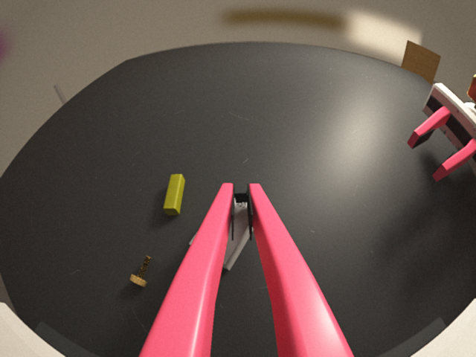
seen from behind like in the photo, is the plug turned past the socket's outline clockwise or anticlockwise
anticlockwise
